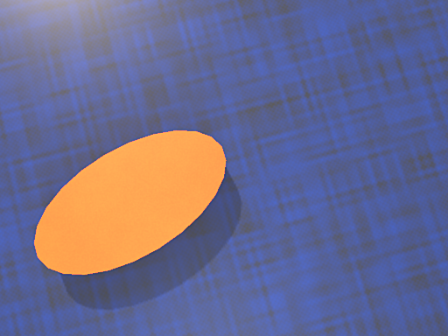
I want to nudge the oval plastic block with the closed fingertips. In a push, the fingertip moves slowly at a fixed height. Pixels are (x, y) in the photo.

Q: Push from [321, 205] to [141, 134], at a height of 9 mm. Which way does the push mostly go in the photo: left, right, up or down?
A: left

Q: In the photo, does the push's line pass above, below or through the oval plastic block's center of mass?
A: Above it

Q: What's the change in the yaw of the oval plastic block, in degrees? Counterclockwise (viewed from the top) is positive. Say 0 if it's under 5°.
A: 41
